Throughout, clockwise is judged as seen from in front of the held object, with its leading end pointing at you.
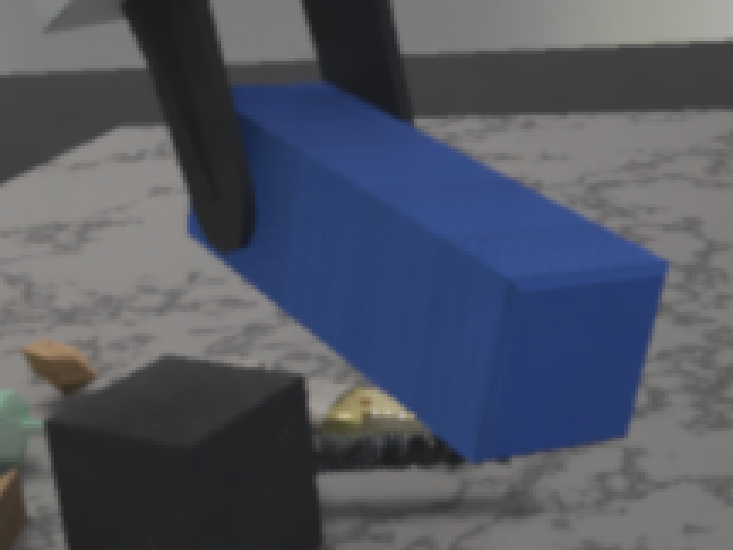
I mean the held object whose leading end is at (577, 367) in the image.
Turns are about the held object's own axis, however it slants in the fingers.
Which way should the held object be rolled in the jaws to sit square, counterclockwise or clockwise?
counterclockwise
